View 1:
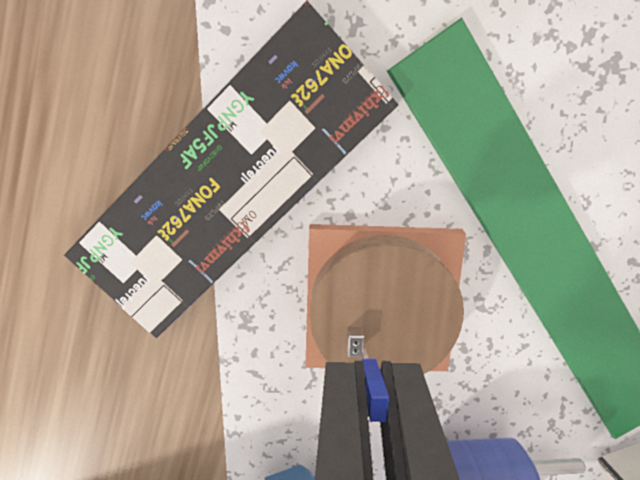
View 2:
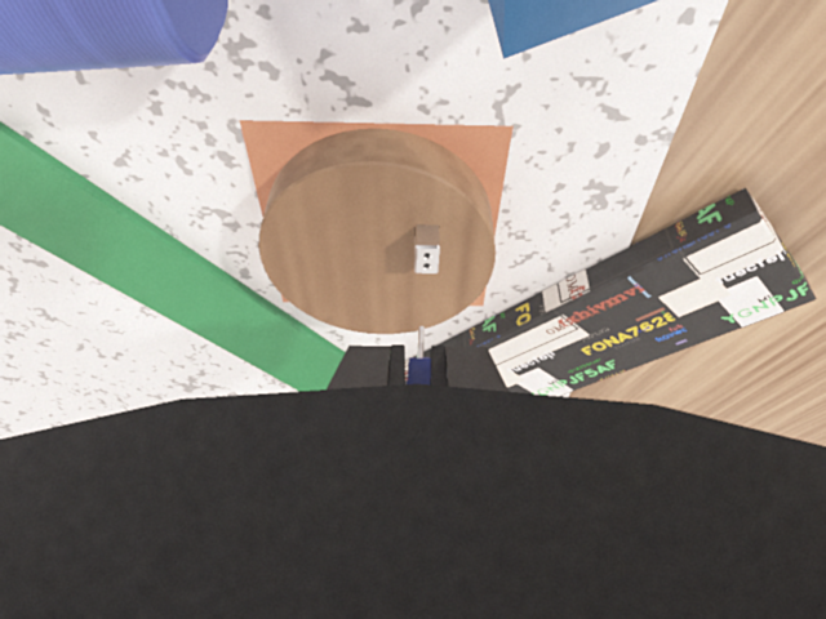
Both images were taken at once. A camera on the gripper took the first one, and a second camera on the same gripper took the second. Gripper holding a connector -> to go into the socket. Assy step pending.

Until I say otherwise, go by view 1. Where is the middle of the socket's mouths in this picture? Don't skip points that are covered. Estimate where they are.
(355, 347)
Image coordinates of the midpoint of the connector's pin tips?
(363, 354)
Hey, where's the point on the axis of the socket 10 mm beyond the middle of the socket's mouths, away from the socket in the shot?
(358, 366)
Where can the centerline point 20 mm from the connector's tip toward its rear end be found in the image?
(377, 401)
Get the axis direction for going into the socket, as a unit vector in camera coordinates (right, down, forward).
[0.00, -0.29, 0.96]
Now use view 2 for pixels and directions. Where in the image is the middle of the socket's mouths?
(426, 261)
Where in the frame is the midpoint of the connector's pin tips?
(421, 332)
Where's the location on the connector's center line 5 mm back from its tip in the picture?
(420, 356)
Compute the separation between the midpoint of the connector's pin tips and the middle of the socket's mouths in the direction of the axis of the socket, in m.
0.0122 m
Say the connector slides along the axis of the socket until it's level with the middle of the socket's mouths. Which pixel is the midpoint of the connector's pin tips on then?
(421, 280)
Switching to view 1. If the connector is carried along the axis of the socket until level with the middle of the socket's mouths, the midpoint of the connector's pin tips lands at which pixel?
(359, 331)
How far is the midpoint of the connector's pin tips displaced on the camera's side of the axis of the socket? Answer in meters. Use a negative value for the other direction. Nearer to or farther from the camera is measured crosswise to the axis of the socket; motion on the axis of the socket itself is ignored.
+0.0047
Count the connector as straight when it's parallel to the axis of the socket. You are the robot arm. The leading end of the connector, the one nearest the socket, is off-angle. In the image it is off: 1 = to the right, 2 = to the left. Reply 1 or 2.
2
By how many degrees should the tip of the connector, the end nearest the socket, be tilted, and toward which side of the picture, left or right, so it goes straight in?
3° to the right
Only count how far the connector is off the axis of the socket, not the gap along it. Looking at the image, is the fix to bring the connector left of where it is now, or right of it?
The fix is to bring it left.
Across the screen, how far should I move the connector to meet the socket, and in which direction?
1.8 mm to the left
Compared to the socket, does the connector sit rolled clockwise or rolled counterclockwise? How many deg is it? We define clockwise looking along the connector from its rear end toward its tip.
Counterclockwise, 1°
